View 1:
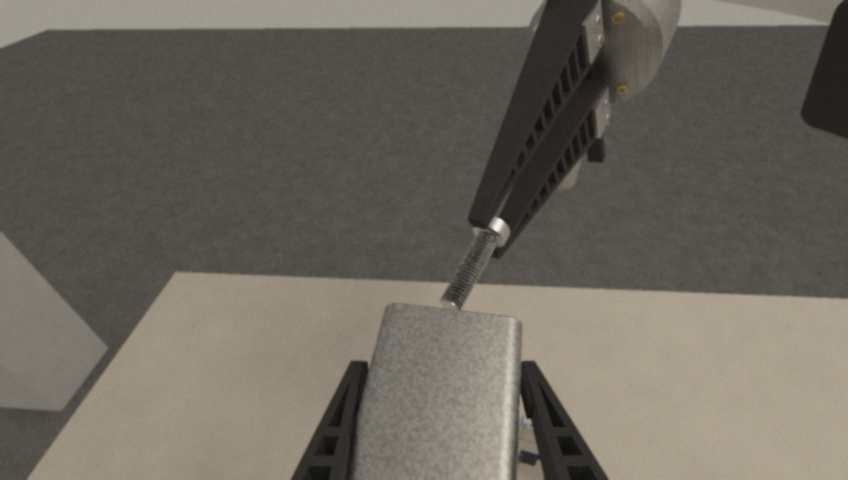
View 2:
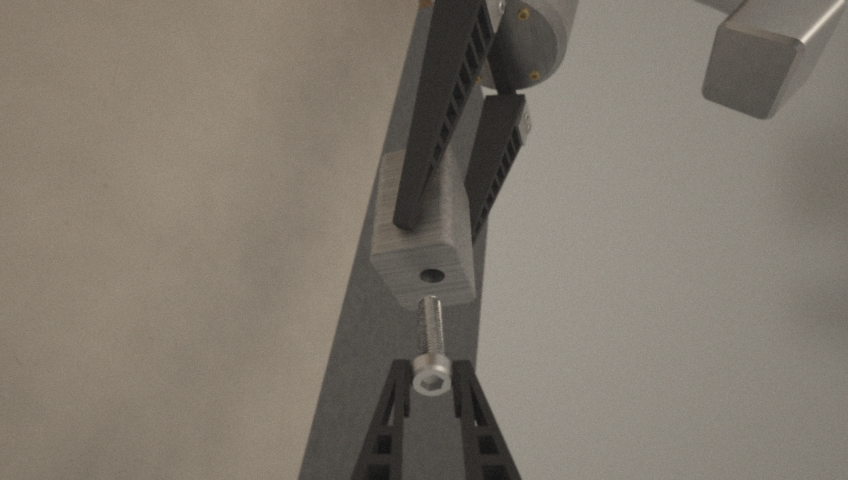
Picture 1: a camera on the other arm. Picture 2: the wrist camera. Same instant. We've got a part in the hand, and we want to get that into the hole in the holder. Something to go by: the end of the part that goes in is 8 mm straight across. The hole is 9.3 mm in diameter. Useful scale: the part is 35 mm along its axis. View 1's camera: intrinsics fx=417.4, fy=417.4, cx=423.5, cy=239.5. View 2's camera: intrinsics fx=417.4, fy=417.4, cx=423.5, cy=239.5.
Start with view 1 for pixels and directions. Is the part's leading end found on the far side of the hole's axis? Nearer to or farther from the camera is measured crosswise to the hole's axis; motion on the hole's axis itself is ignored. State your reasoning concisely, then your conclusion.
View 1: tip at (449, 307), hole at (460, 328)
View 2: tip at (429, 303), hole at (432, 276)
Let g be the gap along the axis, d the offset away from view 1's camera, and s the offset to the right in view 1
s ≈ -4.4 mm
In view 1 it looks 6.3 mm out along the axis: 0.9 g - 0.44 d - 0.01 s = 6.3
In view 2 it looks -1.0 mm across the axis (right is positive): -0.93 d - 0.36 s = -1.0
Solving: g = 8.3 mm, d = 2.8 mm
Answer: Yes
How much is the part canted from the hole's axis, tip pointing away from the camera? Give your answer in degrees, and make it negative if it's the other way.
+10
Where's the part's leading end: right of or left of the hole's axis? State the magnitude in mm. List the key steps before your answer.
Tip at (449, 307), hole at (460, 328)
Gap along the axis ≈ 8.3 mm
Pushed straight in, it lands at (445, 330)
Its miss has a component of 14.1 px left
Scale that way ≈ 3.22 px/mm
Offset = 14.1 / 3.22 = 4.4 mm
Answer: Left, 4.4 mm
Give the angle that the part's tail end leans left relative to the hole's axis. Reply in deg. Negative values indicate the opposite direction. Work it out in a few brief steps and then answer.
Tip at (449, 307)
30 mm back along its center line: (488, 236)
If it were straight, that would be at (460, 236)
The difference has a component of 27.6 px right
At about 2.77 px/mm, that's 27.6 / 2.77 = 10.0 mm
Its tail end leans asin(10.0 / 30) = 19° that way, so its tip points left
Answer: -19
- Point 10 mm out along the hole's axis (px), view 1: (463, 300)
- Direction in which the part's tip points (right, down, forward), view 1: [-0.49, 0.77, -0.40]
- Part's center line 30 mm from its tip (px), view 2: (431, 368)
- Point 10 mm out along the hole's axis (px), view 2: (432, 300)
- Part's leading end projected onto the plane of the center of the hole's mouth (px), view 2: (429, 283)
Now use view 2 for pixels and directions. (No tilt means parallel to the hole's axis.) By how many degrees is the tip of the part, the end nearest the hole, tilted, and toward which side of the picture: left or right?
2° to the left
